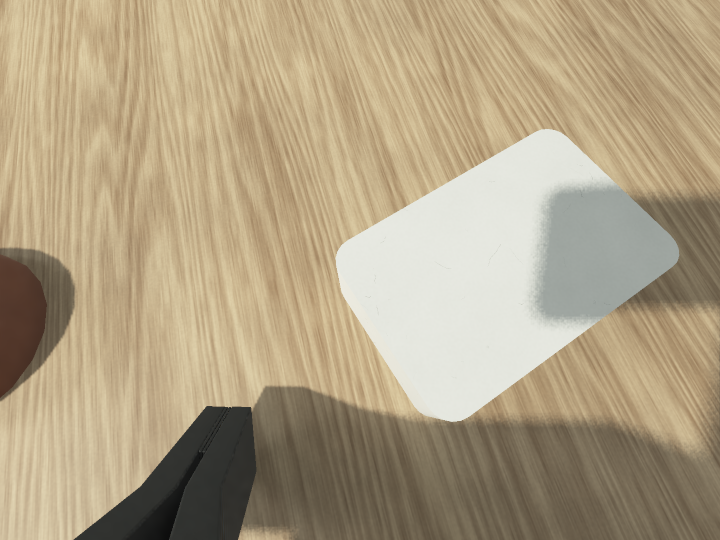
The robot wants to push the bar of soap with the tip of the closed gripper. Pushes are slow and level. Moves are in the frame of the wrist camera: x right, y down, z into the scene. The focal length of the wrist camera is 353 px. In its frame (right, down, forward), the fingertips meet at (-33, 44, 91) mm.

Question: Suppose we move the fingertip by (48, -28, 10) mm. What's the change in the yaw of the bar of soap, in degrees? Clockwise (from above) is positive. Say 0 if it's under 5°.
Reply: 0
